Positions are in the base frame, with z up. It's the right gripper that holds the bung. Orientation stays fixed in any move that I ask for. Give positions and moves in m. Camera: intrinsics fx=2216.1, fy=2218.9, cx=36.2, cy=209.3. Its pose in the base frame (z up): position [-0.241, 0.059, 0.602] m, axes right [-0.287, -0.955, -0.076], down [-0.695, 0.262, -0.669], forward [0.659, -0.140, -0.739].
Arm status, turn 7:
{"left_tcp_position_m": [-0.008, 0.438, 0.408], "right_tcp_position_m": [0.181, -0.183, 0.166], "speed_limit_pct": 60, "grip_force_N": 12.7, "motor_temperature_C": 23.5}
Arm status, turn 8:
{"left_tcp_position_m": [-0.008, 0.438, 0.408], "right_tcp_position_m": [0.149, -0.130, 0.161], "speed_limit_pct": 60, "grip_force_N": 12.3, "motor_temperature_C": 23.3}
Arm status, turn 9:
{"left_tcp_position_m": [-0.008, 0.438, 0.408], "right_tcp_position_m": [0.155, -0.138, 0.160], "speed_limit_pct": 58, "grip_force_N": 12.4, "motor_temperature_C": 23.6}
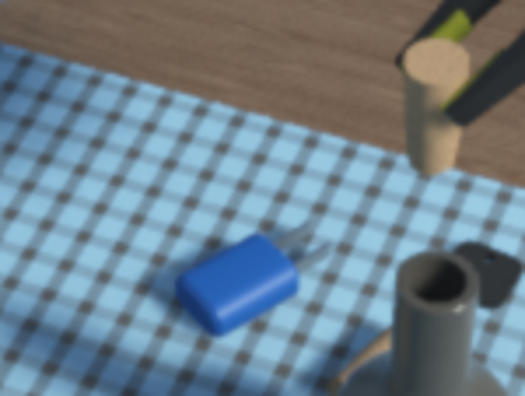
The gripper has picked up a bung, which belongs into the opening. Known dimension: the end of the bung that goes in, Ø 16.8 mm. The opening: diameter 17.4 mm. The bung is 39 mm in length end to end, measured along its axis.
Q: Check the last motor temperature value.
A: 23.6 C
